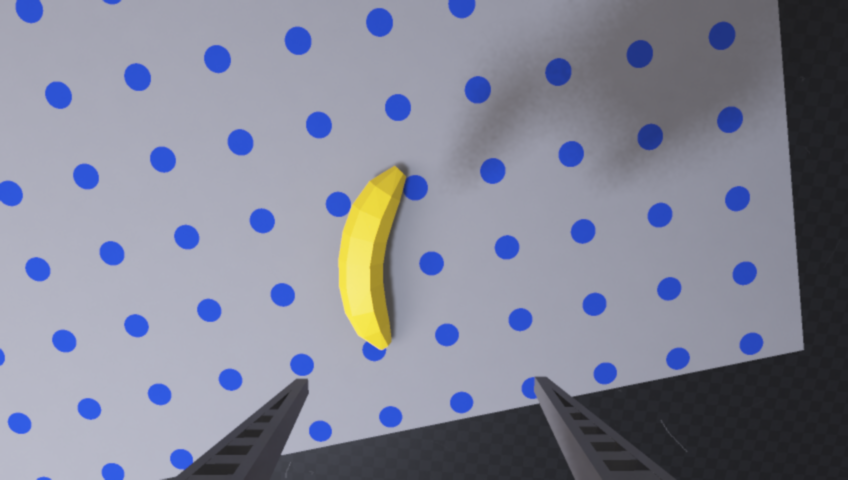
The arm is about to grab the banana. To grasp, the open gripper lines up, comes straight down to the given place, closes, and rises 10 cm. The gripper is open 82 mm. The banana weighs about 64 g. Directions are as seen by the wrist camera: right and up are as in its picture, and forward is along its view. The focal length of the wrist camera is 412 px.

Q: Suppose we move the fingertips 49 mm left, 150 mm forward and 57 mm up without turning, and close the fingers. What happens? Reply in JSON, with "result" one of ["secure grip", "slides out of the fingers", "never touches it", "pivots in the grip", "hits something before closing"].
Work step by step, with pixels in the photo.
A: Open fingertips: [298, 234] and [411, 234]
Their height above the table: 5 mm
Way in: clear.
The fingers overlap it by 23 mm from their tips.
Width at the pads: 32 mm
Once gripped, the pads press on it about 5° from head-on.
Weight: about 64 g
Center of mass: [368, 261], 18 mm horizontally from the middle of where it's gripped
The pads can hold that.
Answer: {"result": "secure grip"}
